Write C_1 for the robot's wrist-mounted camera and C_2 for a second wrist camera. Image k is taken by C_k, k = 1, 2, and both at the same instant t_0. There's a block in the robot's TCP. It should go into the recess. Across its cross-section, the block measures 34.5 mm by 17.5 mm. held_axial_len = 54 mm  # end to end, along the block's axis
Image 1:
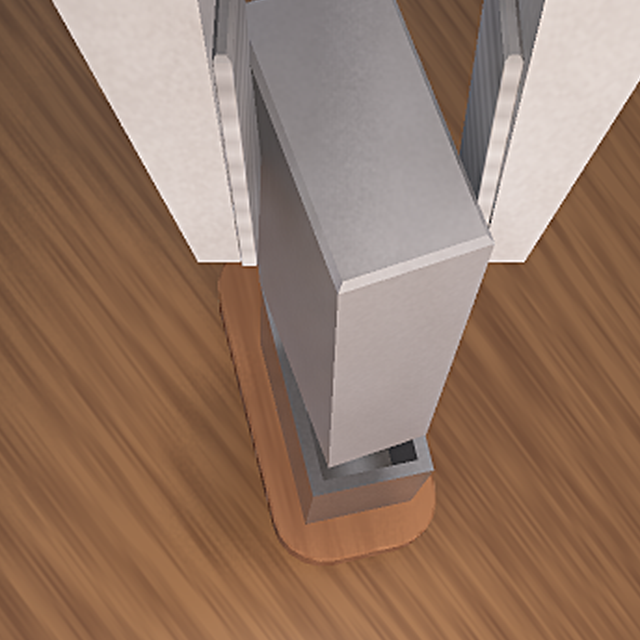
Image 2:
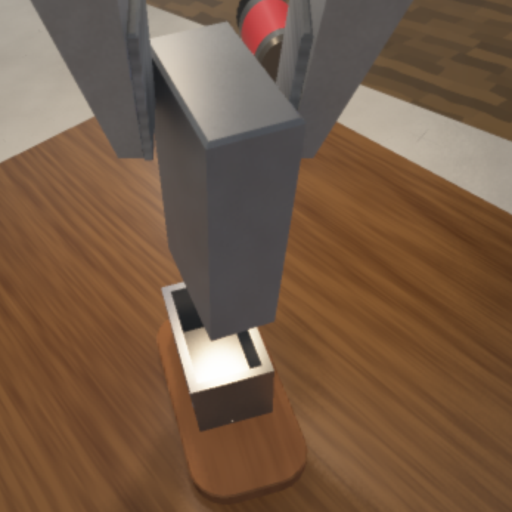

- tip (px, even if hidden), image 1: (342, 360)
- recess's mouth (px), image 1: (348, 379)
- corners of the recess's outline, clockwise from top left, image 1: (277, 299), (372, 281), (418, 460), (323, 480)
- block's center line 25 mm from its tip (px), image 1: (348, 277)
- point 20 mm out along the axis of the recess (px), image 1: (362, 331)
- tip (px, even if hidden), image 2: (218, 284)
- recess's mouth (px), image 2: (213, 326)
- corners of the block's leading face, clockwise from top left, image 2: (172, 250), (224, 235), (270, 321), (212, 340)
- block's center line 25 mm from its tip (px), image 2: (218, 210)
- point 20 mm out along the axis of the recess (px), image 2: (207, 277)
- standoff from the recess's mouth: 0.0142 m
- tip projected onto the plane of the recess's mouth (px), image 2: (222, 318)
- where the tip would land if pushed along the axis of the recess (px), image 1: (334, 392)

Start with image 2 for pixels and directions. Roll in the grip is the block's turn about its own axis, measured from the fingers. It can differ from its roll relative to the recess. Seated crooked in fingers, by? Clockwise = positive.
-20°

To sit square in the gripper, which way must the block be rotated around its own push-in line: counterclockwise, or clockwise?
It must be rotated clockwise, by 20 degrees.

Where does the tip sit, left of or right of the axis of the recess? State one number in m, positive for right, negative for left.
0.0029

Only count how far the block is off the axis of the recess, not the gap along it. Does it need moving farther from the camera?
No.

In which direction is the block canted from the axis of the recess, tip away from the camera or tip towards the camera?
away

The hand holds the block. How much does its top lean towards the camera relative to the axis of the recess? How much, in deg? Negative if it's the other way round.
3

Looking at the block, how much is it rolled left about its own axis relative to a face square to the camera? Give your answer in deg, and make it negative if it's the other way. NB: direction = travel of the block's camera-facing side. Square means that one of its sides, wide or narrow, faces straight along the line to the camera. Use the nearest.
-21

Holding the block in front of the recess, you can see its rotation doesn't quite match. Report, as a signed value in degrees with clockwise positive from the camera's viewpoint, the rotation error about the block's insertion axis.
-6 degrees

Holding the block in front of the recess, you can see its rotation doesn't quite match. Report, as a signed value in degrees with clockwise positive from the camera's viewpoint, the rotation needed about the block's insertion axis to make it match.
+6 degrees

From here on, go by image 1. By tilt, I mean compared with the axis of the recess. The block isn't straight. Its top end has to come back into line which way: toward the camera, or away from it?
toward

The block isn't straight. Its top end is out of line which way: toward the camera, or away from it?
away
